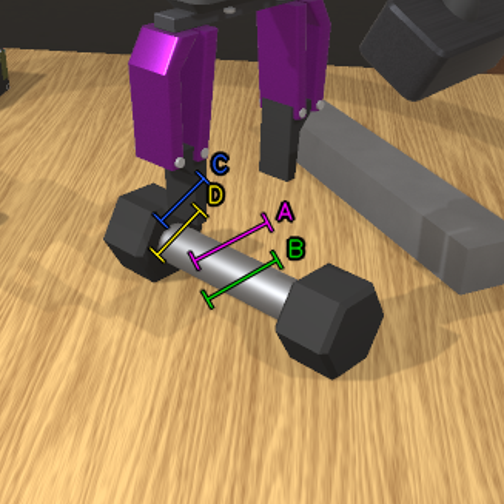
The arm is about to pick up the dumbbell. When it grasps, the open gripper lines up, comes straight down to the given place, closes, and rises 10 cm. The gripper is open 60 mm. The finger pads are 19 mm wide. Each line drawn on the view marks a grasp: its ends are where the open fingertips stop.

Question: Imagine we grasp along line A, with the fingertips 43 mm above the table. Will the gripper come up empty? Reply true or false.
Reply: true
